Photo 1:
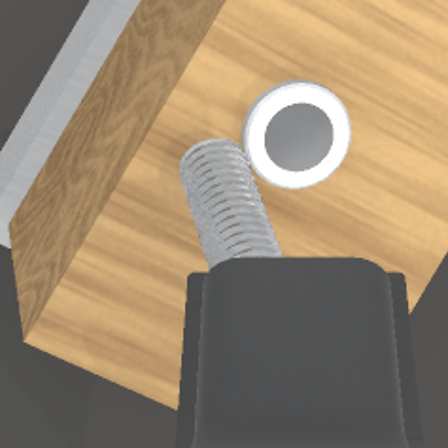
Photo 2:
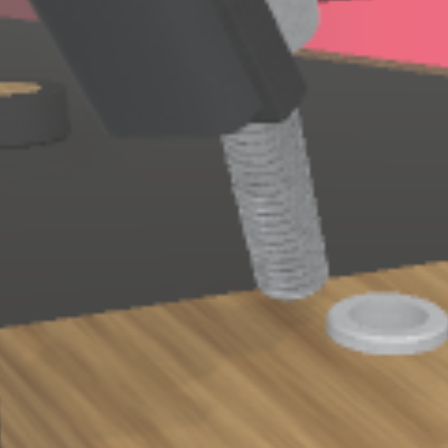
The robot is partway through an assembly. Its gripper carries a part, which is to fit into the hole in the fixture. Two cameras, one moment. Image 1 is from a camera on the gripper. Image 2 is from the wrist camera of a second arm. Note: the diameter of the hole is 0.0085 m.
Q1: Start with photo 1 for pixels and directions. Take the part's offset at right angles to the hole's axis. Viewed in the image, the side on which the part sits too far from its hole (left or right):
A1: Left

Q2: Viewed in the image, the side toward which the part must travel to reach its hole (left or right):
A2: Right

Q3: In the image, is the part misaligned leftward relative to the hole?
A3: Yes

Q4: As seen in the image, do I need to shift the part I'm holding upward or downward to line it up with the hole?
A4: upward

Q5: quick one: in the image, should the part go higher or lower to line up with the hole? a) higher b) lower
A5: a

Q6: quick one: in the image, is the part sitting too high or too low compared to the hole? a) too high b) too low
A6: b

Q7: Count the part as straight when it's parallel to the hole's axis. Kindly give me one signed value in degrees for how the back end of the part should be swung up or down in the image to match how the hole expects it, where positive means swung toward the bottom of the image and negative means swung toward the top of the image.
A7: -22°

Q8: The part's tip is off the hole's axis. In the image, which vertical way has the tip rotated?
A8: Up

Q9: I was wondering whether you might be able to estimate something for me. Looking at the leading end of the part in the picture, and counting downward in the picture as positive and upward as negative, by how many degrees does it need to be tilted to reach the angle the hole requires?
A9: +22°

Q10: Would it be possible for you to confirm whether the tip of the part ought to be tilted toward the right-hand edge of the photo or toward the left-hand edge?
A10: It ought to be tilted toward the right-hand edge.

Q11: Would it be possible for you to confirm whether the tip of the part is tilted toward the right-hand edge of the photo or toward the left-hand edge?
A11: It is tilted toward the left-hand edge.

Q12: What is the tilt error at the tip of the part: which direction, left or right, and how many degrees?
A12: Left, 2°
